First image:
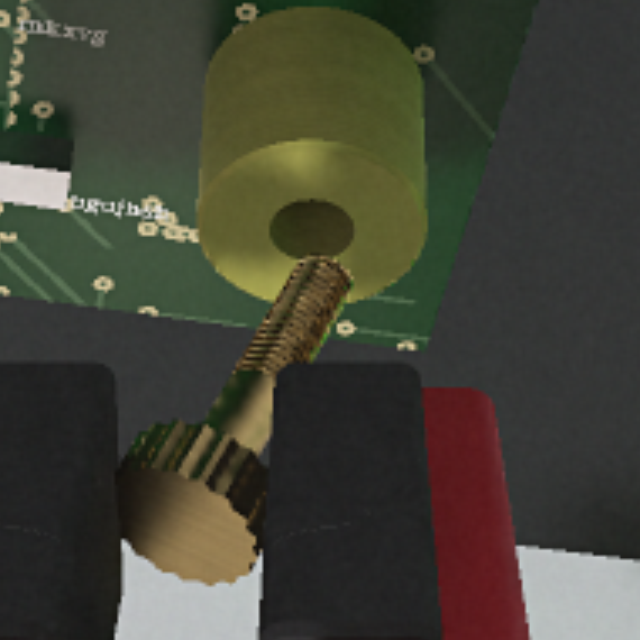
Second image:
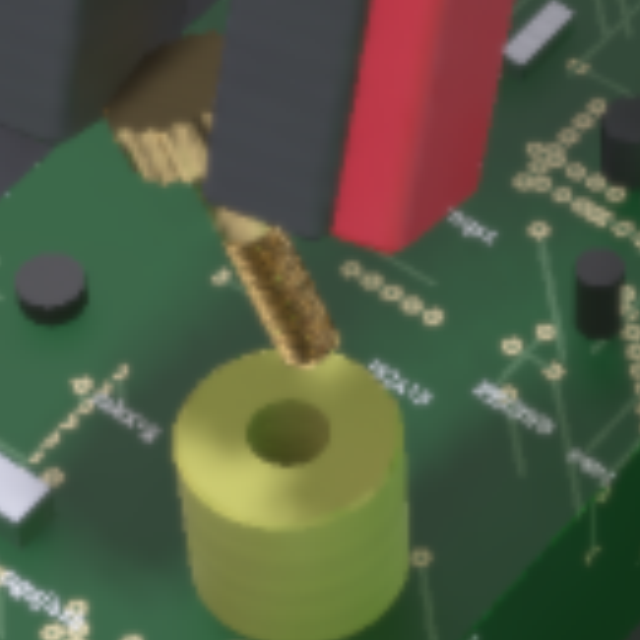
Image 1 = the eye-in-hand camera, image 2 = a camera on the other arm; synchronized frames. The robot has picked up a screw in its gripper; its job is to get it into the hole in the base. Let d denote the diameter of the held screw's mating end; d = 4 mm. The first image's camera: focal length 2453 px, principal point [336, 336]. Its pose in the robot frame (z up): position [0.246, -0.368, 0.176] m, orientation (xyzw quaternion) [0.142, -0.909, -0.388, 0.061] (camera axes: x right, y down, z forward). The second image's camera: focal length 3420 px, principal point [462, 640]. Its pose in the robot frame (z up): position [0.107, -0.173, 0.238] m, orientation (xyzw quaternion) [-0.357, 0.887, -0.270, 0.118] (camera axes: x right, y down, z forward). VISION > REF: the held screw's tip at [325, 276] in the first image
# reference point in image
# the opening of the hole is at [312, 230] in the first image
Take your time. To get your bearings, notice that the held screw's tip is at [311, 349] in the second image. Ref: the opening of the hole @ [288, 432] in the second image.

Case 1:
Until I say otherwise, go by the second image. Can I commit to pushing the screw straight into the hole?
Not yet. Tilt the screw's back end 18° to the right and 13° toward the viewer, pivoting on its tip. Move the screw 2.0 mm to the left and 1.5 mm toward the viewer. Then slide it straight in.
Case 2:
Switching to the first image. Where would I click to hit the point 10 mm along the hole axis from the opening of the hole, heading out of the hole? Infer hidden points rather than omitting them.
[310, 341]
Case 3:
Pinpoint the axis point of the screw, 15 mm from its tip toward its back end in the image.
[229, 441]
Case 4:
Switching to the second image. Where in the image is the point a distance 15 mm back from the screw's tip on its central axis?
[221, 172]
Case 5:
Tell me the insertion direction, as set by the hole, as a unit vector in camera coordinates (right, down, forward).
[0.02, 0.56, 0.83]
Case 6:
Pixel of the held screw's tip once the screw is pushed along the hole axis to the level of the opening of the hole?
[316, 412]
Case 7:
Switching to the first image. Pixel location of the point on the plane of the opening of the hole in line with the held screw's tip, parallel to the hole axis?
[325, 204]
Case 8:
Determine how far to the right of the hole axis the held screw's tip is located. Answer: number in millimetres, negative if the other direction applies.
+0.9
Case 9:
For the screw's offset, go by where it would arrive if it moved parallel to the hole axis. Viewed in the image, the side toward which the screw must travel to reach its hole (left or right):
Left
